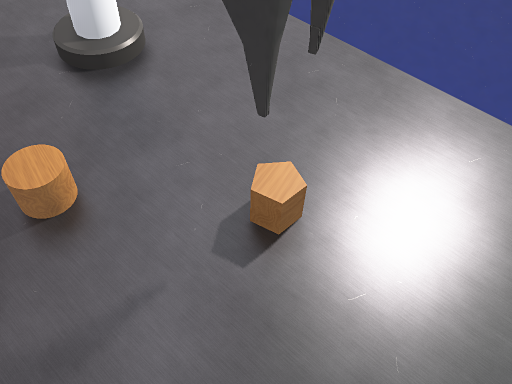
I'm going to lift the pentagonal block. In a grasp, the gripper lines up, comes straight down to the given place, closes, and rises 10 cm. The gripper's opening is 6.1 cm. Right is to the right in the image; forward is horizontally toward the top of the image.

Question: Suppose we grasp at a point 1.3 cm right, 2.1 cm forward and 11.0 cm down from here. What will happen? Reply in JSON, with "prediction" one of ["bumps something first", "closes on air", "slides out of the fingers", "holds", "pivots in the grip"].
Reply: {"prediction": "bumps something first"}
